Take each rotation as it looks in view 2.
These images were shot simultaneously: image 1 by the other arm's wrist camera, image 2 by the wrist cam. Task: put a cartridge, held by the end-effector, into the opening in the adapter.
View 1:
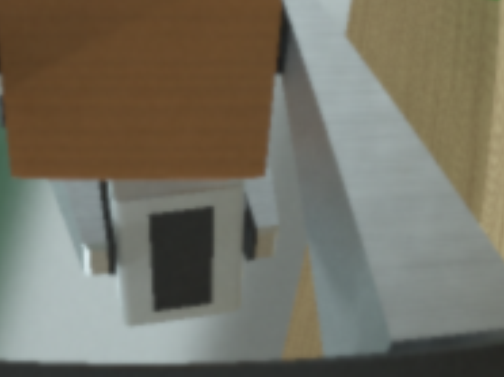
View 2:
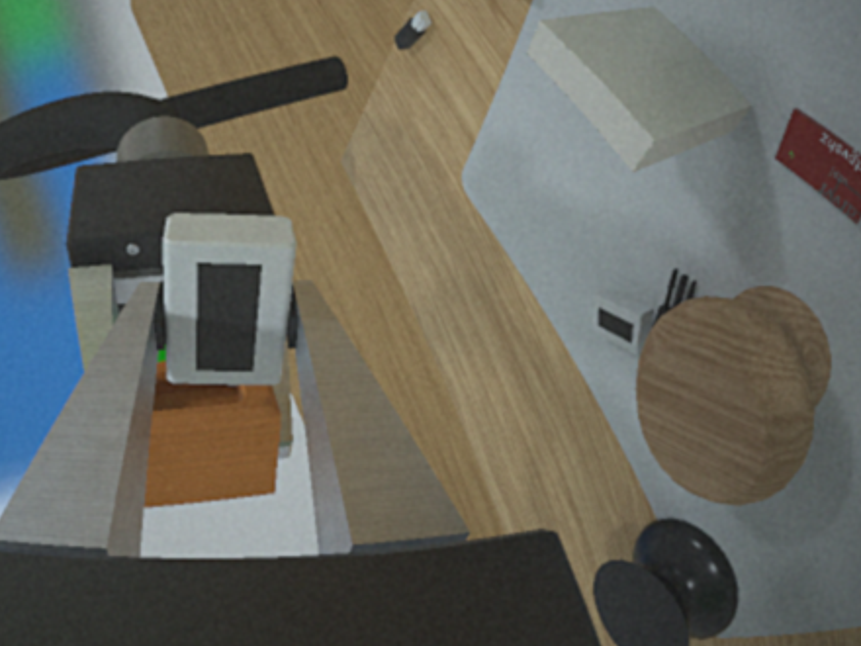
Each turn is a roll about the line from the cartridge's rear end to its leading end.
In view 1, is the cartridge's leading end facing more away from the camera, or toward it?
Toward
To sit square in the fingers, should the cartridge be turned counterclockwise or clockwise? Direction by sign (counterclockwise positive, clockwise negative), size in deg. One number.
0
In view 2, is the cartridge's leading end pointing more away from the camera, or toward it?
Away
